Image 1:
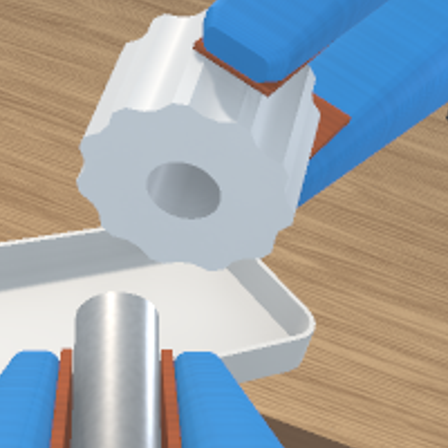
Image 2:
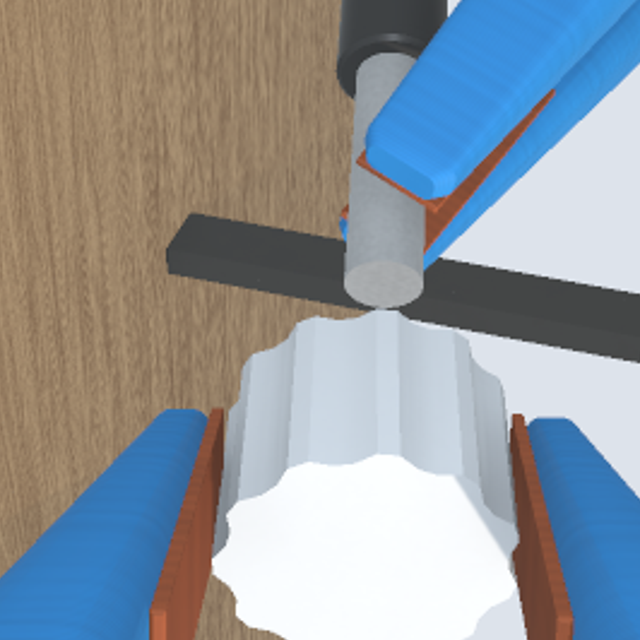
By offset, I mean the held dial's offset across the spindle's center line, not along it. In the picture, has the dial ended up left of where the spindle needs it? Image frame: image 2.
Yes

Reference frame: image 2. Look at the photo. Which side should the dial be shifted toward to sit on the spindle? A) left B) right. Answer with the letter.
B

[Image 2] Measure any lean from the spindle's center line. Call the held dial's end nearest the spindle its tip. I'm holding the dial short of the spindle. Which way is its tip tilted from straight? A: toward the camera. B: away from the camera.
B

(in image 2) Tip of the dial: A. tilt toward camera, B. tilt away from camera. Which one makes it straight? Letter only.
A

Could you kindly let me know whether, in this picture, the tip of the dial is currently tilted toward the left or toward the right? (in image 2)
The tip is tilted toward the left.

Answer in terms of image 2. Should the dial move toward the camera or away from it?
away

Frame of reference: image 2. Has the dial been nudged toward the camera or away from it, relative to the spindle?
Toward it
